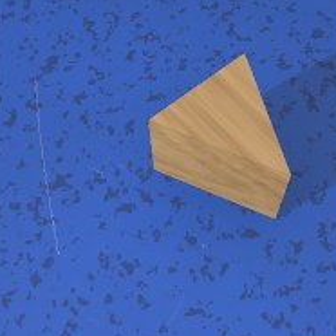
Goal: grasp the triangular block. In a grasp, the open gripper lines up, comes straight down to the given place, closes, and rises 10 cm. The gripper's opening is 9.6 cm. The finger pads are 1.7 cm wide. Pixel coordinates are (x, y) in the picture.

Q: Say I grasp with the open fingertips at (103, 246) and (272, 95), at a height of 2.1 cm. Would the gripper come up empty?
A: No.
